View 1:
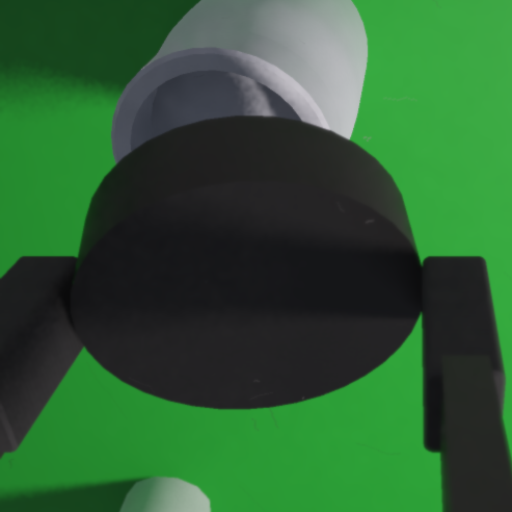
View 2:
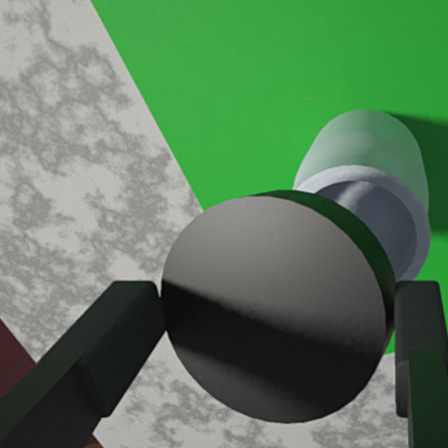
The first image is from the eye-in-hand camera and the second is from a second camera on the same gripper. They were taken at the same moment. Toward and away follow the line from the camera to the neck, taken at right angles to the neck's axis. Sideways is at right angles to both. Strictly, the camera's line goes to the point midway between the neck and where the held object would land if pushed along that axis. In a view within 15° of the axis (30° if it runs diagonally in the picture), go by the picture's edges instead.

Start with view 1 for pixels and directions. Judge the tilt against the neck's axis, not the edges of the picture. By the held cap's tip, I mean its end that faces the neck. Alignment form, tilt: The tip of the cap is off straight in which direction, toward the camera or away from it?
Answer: The tip is off straight by 6.3° toward the camera.
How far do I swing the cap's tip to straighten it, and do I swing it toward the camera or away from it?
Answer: 6.3°, away from the camera
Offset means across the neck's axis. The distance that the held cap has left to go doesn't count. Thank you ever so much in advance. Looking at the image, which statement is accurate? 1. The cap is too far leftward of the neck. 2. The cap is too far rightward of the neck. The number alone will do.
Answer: 2
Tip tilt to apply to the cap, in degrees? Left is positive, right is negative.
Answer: -16.1°
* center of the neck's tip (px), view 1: (224, 160)
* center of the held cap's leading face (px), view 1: (255, 245)
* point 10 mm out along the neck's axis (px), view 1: (213, 179)
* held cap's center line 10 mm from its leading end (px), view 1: (257, 284)
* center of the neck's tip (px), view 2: (355, 240)
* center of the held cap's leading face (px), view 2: (294, 296)
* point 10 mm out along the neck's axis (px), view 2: (353, 253)
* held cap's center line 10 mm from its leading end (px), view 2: (279, 307)
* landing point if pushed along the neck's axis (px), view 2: (313, 240)
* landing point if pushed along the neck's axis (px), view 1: (286, 160)
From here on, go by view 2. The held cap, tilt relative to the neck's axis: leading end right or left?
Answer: right
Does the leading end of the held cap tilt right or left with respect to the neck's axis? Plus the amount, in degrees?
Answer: 14.3 degrees right
